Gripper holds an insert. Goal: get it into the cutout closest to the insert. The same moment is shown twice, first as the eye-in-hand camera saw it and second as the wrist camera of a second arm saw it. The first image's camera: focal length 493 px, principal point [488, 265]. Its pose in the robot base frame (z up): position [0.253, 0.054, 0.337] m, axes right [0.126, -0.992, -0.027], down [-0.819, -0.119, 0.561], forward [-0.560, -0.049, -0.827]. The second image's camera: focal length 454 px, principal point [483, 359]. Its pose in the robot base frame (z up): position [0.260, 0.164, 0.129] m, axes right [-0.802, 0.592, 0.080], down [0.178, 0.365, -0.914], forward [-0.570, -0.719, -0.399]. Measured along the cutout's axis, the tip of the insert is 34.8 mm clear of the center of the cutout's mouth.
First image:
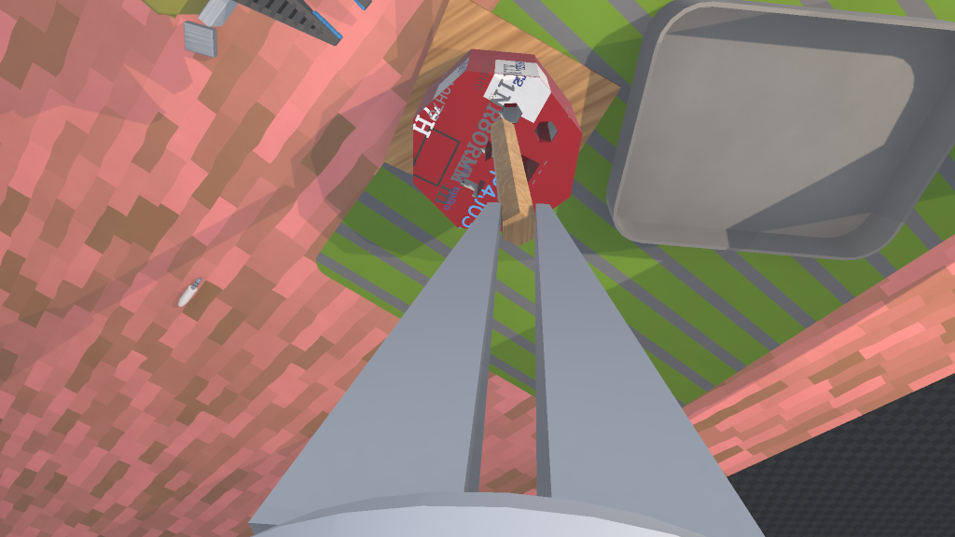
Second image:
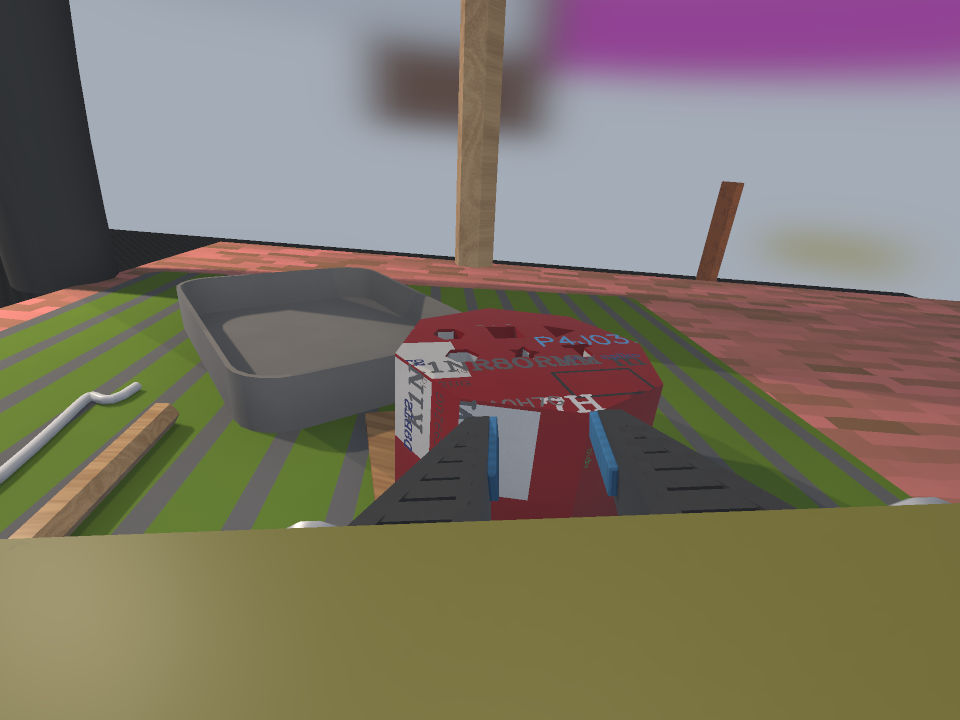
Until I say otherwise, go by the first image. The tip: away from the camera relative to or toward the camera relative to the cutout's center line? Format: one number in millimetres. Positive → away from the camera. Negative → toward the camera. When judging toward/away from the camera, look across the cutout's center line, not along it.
-2

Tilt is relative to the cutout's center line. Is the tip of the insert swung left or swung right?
It's swung left.

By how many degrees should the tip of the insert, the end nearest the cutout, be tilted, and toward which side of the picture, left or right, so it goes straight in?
3.6° to the right

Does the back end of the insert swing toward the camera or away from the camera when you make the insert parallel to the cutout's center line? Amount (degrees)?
Toward, 0.7°

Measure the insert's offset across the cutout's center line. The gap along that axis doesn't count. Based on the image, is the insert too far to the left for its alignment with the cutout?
Yes

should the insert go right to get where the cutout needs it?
yes
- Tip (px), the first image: [502, 131]
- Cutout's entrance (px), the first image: [510, 113]
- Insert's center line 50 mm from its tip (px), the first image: [509, 173]
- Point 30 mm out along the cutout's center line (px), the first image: [511, 131]
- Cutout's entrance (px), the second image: [462, 355]
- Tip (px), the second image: [473, 264]
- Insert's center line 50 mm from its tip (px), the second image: [479, 90]
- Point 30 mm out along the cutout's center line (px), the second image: [467, 275]
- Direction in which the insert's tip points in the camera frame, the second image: [-0.04, 0.94, 0.35]
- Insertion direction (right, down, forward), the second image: [-0.08, 0.91, 0.40]
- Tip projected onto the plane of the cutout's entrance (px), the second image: [466, 360]
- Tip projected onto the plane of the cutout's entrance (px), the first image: [502, 109]
